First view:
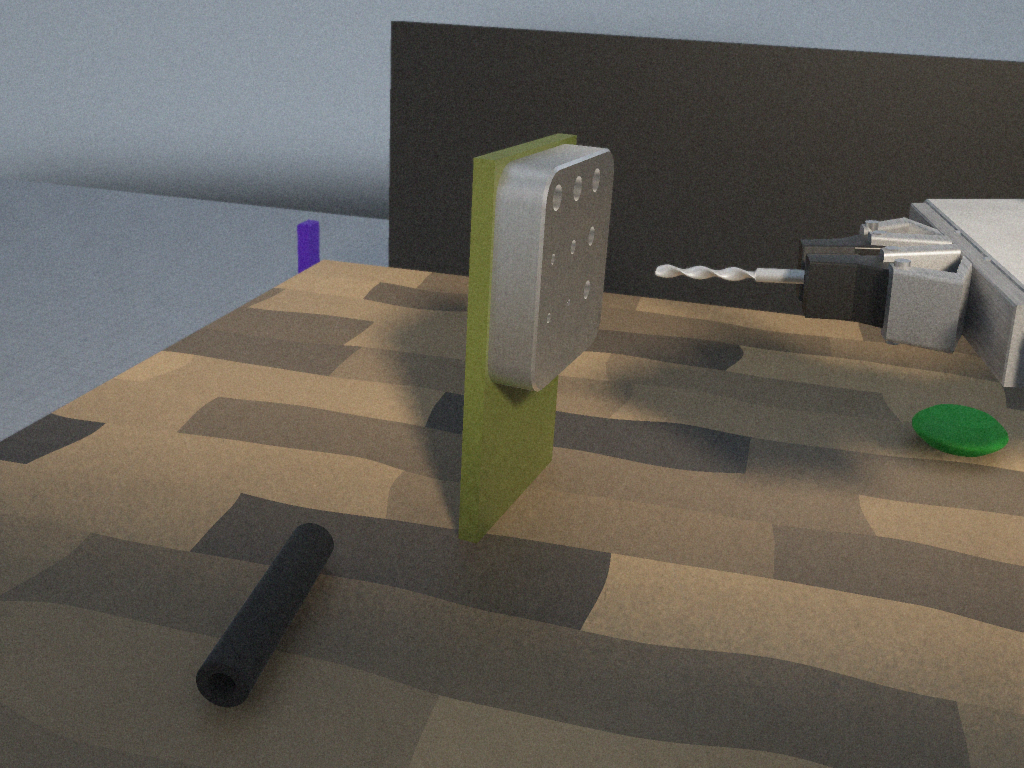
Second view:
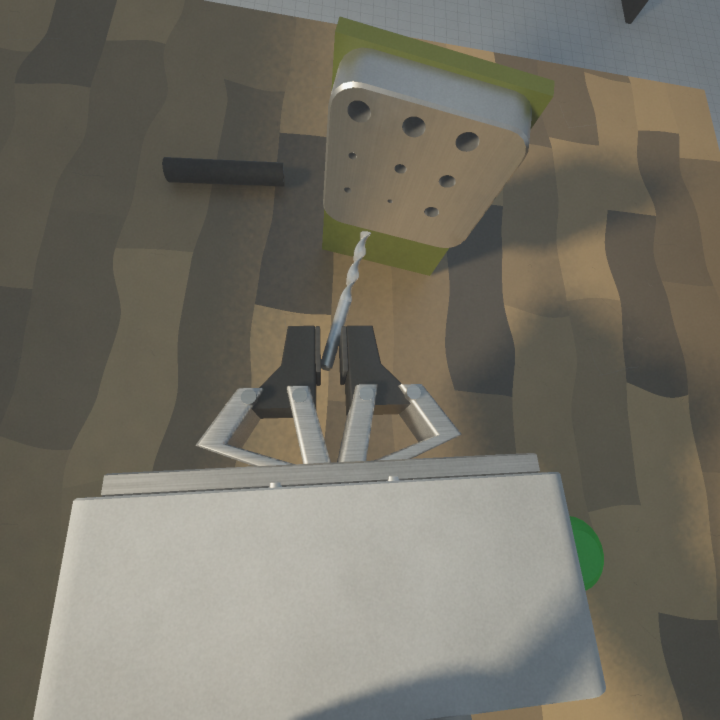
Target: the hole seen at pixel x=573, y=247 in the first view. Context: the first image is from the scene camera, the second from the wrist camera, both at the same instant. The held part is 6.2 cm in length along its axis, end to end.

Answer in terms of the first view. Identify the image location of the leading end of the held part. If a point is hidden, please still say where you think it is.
[657, 270]
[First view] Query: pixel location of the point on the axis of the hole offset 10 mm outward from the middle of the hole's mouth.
[599, 250]
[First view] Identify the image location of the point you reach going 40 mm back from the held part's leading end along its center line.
[774, 275]
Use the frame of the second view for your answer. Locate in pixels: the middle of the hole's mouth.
[400, 168]
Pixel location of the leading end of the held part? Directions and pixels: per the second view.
[365, 233]
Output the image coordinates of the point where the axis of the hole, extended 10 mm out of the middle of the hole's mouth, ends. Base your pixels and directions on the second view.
[396, 187]
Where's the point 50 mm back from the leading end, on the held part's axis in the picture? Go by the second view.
[334, 339]
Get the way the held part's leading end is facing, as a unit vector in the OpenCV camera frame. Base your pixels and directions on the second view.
[0.23, -0.89, 0.38]
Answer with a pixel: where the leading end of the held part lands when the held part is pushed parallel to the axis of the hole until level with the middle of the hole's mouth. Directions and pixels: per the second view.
[380, 166]
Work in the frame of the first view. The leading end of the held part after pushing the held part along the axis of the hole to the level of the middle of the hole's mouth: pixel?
[564, 256]
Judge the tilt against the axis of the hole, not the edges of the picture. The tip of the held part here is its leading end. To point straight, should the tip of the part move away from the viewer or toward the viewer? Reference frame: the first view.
toward
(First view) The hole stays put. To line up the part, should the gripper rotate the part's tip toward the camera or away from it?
Rotate the tip 5.2° toward the camera.
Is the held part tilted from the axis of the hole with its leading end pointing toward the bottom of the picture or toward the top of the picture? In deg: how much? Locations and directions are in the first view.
down, 5.9°
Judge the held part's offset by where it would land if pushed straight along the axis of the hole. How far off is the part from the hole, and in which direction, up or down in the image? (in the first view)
3.9 mm down
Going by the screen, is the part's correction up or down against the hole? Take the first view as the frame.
The correction is up on the screen.
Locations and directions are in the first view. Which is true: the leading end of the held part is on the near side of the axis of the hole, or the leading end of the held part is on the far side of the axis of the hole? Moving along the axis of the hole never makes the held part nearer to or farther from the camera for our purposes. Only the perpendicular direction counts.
near side
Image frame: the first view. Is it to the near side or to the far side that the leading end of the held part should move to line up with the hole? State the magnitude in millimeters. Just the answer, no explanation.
far side, 8.0 mm
